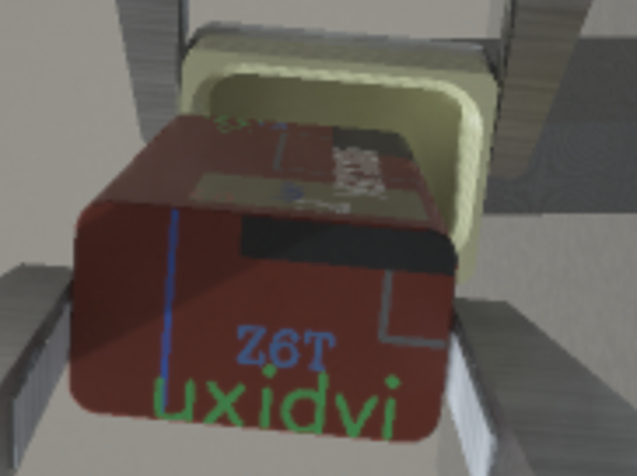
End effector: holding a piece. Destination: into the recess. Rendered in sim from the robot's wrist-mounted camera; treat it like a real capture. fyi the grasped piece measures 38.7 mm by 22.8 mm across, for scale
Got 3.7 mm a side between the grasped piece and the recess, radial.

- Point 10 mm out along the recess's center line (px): (330, 185)
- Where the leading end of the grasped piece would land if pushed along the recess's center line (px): (288, 164)
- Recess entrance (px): (331, 169)
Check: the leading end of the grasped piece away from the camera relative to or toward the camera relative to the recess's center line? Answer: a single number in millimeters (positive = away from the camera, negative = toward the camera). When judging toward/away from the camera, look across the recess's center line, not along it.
0.0
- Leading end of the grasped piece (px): (283, 193)
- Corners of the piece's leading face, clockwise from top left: (166, 111), (412, 132), (397, 273), (157, 252)
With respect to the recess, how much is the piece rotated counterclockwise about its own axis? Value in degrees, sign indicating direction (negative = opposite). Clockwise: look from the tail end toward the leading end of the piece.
0.0
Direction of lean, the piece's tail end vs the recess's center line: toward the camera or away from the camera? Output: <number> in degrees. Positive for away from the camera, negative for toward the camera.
-5.3
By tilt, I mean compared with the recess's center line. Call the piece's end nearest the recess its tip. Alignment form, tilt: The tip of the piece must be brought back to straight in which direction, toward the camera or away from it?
The tip must be brought back 5.3° toward the camera.
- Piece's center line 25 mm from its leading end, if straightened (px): (273, 245)
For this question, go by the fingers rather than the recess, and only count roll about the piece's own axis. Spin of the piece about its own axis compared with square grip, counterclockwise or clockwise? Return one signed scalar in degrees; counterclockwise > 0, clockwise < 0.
-0.2
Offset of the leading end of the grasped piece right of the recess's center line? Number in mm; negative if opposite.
-7.4
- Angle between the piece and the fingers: 4.0 deg
